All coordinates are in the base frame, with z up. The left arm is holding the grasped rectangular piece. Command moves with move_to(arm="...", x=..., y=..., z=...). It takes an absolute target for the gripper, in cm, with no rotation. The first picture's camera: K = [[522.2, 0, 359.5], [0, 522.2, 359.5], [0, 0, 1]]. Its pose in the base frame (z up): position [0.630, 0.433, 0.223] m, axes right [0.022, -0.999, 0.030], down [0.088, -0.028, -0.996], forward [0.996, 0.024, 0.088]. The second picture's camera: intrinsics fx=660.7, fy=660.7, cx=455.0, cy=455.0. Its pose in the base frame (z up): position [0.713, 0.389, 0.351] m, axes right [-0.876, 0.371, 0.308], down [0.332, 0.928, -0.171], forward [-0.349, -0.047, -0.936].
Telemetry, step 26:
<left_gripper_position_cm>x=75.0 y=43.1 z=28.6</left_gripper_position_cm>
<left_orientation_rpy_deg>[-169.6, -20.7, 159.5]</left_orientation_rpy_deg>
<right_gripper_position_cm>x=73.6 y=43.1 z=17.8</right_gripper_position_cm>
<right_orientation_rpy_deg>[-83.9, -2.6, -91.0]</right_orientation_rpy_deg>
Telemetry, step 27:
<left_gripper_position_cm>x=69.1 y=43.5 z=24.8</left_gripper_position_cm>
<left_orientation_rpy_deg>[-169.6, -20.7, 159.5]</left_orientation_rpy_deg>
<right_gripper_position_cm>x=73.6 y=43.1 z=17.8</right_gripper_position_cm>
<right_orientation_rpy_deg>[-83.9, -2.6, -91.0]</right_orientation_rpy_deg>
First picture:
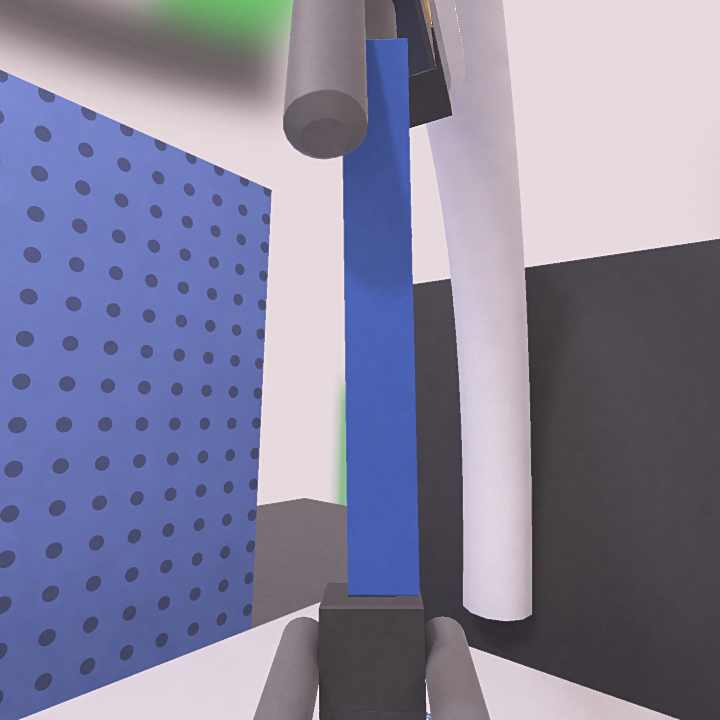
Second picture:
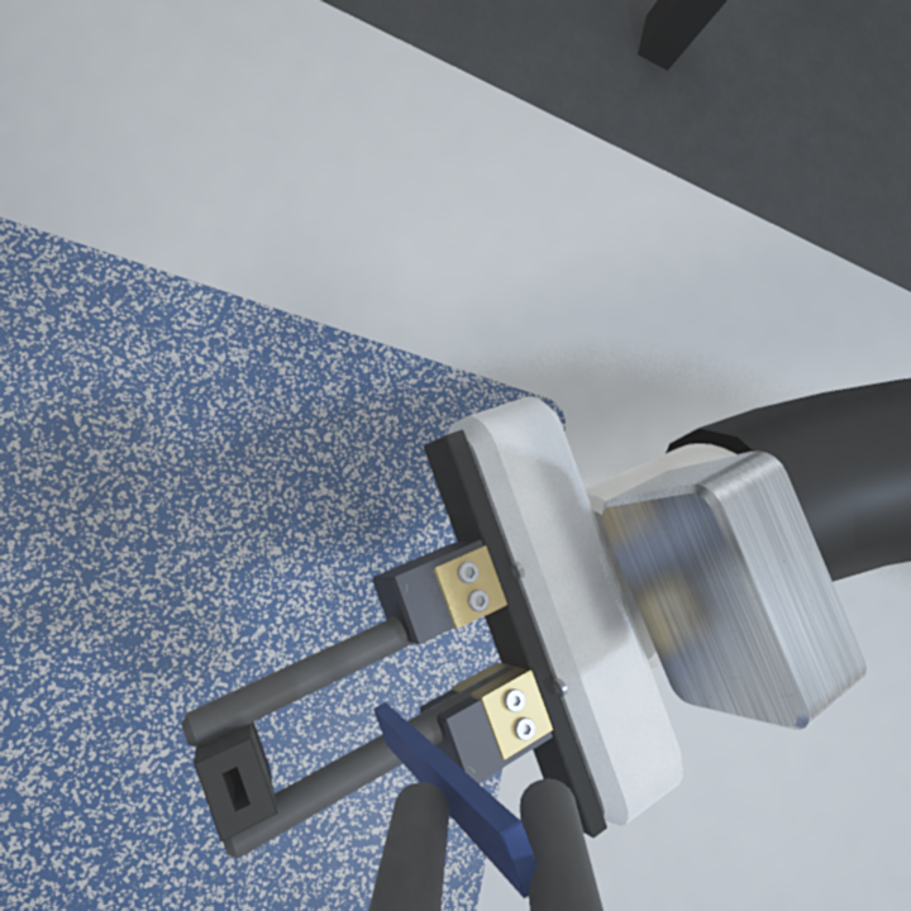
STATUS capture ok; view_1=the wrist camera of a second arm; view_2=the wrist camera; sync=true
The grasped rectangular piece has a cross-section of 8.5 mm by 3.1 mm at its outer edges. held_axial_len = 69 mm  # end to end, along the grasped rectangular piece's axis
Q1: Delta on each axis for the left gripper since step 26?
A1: x=-5.9 y=0.4 z=-3.8
